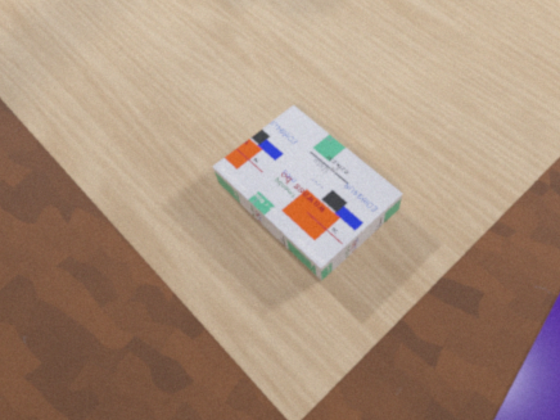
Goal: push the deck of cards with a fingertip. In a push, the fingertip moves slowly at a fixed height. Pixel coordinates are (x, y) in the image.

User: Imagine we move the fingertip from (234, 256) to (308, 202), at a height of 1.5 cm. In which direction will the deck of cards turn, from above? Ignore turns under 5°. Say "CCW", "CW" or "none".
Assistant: CCW
